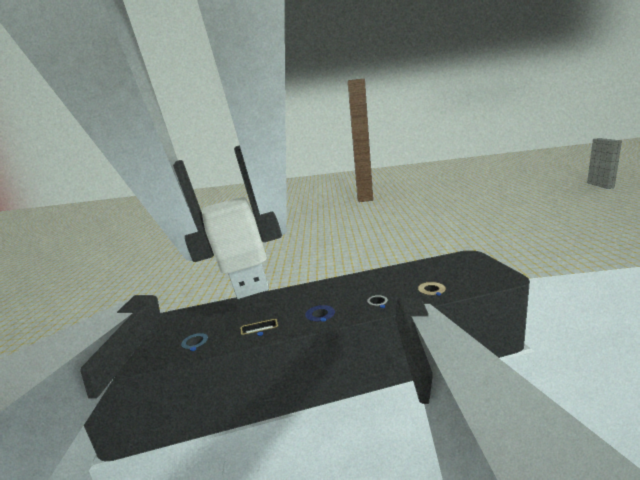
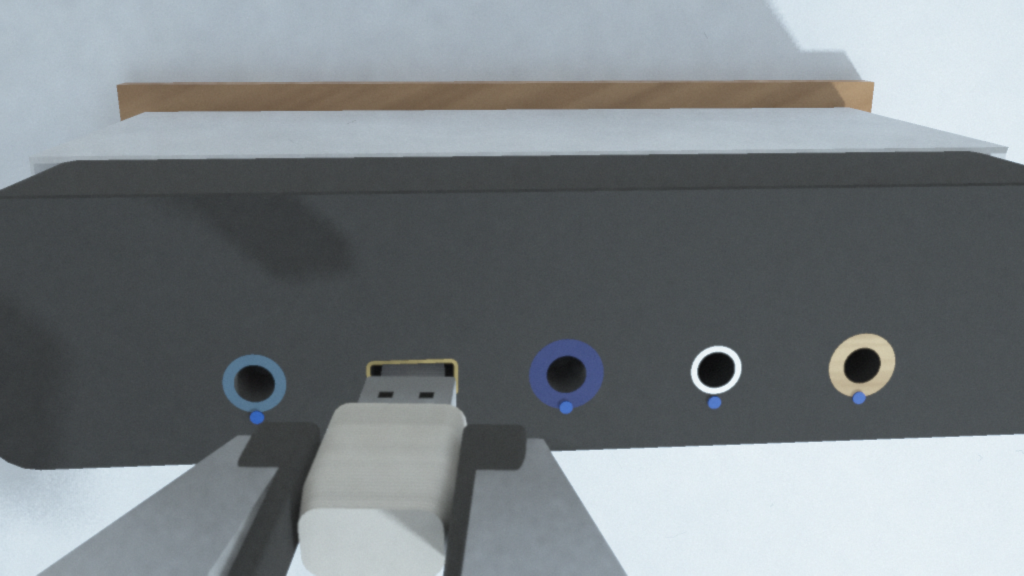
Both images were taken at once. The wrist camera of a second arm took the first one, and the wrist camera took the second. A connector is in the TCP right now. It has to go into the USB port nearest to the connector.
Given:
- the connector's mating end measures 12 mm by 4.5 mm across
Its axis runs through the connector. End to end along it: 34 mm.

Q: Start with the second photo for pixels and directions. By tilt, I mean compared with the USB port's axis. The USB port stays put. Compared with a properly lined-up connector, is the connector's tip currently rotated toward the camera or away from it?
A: The tip is rotated 4° toward the camera.
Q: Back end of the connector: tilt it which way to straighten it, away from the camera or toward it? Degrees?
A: Toward the camera, 4°
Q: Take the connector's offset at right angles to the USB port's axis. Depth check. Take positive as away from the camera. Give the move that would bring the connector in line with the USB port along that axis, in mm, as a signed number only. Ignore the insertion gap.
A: +3.5
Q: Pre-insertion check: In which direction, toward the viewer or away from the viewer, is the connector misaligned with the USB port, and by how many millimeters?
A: Toward the viewer, 3.5 mm
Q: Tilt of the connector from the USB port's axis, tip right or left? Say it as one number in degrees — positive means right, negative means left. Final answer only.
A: 6
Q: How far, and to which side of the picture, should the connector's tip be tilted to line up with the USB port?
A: 6° to the left
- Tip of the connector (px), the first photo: (253, 291)
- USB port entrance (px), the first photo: (259, 326)
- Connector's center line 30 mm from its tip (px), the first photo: (228, 217)
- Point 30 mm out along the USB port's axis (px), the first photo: (244, 251)
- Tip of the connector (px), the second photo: (412, 390)
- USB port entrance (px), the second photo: (412, 378)
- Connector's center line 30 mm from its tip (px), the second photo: (378, 519)
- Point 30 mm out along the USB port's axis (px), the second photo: (408, 475)
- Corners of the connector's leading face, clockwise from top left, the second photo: (367, 375), (455, 376), (456, 406), (368, 405)
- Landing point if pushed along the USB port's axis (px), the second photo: (413, 356)
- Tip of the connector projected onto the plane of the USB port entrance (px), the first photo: (259, 321)
